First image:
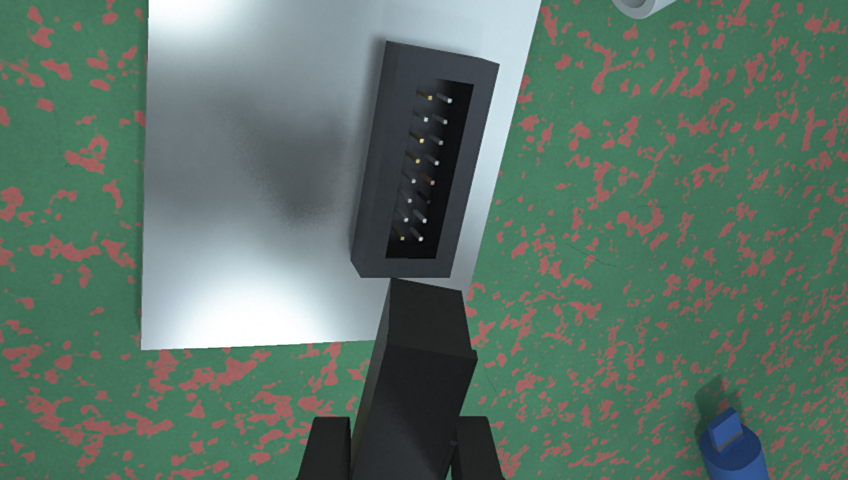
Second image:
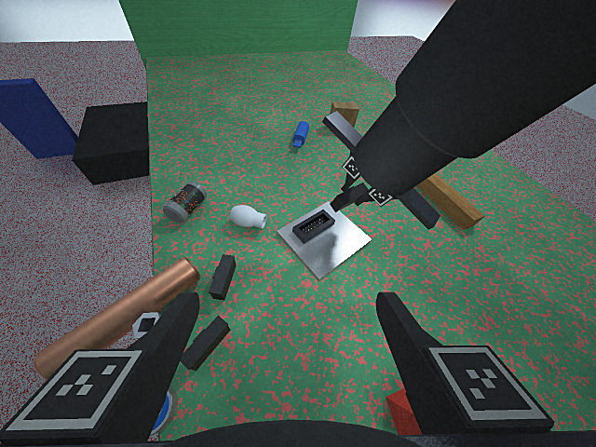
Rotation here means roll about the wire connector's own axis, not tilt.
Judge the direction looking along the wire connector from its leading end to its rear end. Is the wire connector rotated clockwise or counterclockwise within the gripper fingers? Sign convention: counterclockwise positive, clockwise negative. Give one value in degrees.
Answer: +12
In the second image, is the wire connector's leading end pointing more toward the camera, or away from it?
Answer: Away
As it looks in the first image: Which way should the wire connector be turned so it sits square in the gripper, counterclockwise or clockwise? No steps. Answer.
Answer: Counterclockwise
